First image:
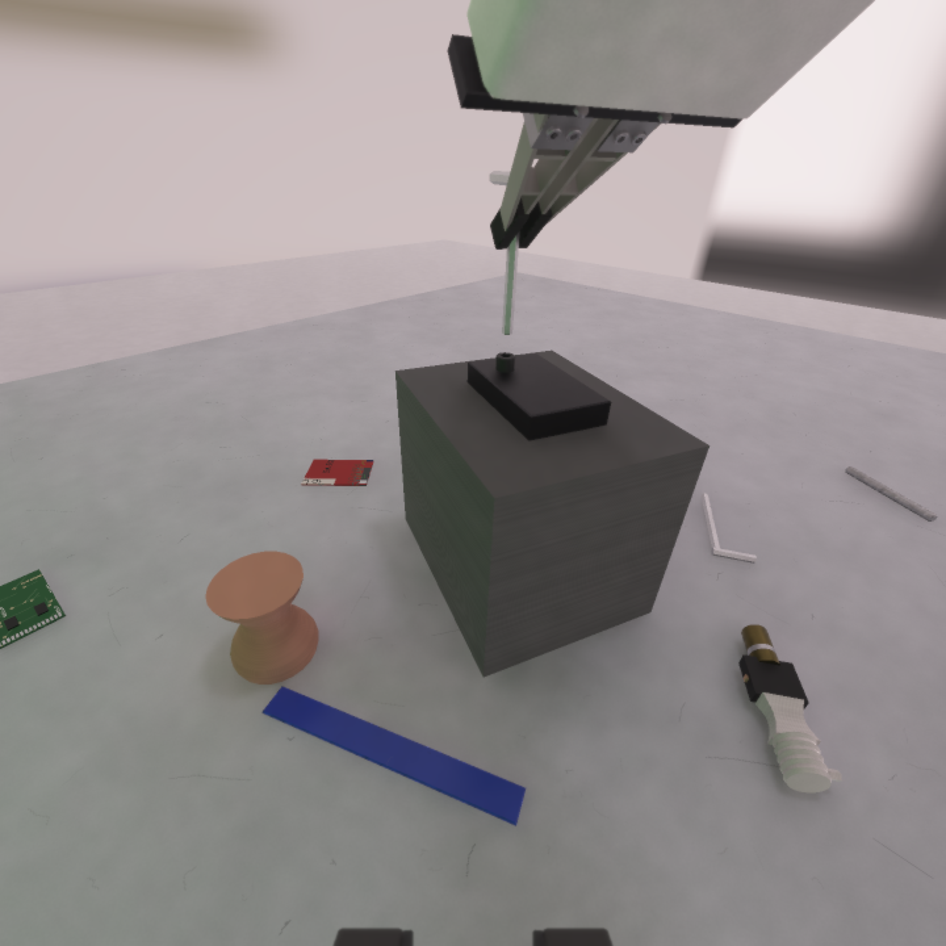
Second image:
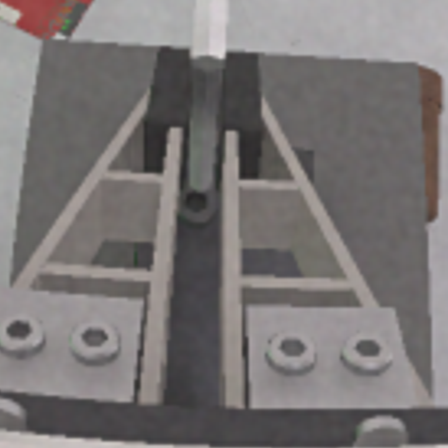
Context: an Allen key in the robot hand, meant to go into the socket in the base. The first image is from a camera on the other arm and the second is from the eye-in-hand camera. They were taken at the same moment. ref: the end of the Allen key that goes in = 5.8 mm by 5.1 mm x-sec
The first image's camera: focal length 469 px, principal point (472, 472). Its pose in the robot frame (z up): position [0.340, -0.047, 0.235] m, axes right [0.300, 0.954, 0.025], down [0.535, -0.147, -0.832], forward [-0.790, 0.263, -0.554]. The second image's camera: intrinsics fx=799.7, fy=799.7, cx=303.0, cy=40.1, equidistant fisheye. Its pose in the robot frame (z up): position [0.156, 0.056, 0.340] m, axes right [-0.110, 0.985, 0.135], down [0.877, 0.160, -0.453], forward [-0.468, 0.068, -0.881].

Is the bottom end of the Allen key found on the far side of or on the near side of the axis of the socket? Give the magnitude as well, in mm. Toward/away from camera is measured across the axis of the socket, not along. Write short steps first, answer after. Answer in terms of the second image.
The second image: lower end at (200, 181), socket at (196, 201)
The first image: lower end at (507, 333), socket at (505, 355)
Let g be the gap along the axis, d the offset away from the second image's camera, and s the offset to the right in the second image
s ≈ 0.8 mm
In the second image it looks 4.9 mm out along the axis: 0.27 g + 0.96 d - 0.01 s = 4.9
In the first image it looks 11.7 mm out along the axis: 0.94 g + 0.29 d + 0.16 s = 11.7
Solving: g = 11.8 mm, d = 1.8 mm
=> far side, 1.8 mm
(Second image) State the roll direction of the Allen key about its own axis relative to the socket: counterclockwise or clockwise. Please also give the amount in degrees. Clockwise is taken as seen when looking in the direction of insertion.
Can't tell exactly from this view: somewhere between 23° clockwise and 11° counterclockwise. A closer look or another angle would help.
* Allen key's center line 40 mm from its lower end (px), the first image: (512, 254)
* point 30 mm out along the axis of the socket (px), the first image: (509, 300)
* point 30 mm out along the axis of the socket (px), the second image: (197, 164)
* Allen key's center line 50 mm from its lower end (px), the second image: (205, 101)
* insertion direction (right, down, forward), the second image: [-0.13, 0.45, 0.88]
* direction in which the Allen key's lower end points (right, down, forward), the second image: [-0.13, 0.45, 0.88]
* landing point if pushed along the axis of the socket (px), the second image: (200, 194)
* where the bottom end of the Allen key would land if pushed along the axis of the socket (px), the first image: (505, 354)
